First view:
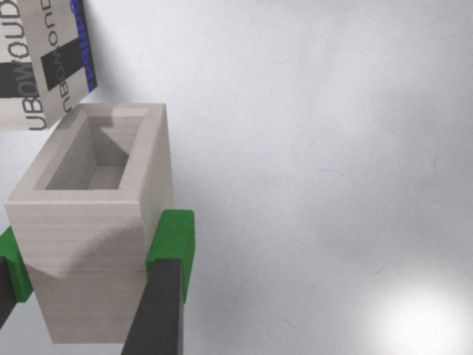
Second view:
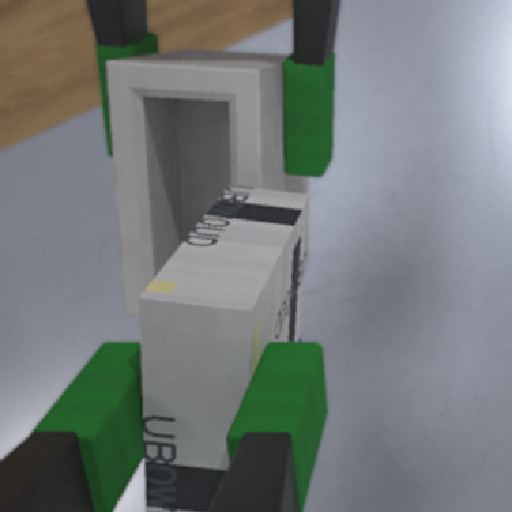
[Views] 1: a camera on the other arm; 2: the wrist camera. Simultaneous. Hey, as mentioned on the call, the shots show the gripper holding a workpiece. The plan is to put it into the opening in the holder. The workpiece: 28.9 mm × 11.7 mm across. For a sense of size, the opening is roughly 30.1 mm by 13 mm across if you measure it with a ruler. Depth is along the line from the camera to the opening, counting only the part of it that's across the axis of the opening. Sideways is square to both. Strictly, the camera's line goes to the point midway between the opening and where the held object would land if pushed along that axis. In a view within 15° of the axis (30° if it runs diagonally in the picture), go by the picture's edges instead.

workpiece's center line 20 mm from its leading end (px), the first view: (27, 9)

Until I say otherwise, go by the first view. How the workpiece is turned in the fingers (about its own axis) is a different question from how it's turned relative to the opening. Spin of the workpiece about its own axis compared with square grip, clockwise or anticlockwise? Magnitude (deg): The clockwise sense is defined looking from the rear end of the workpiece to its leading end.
clockwise, 8°
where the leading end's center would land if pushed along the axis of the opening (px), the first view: (53, 119)
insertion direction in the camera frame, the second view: [0.05, -0.33, 0.94]

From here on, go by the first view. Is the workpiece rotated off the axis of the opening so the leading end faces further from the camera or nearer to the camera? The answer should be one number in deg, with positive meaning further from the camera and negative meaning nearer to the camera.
-6

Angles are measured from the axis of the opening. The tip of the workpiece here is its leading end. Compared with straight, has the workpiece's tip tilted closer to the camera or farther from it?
Closer to the camera.
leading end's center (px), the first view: (49, 105)
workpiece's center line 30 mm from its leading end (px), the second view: (214, 381)
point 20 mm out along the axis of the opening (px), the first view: (81, 45)
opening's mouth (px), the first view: (99, 143)
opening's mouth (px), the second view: (187, 199)
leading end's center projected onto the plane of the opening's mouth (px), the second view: (271, 273)

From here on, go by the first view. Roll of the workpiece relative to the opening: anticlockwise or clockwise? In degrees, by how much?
clockwise, 4°
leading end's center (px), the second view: (266, 279)

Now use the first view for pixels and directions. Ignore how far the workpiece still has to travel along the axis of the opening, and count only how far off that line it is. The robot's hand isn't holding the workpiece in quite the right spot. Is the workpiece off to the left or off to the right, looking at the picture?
It's off to the left.

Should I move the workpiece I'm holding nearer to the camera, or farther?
I should move it nearer.

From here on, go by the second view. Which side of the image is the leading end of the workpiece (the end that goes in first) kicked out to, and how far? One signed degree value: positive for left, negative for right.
2°

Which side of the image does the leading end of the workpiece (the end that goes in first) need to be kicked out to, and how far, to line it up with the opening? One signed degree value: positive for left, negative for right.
-2°

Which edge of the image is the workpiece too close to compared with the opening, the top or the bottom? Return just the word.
bottom

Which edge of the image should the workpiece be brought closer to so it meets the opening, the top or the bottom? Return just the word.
top
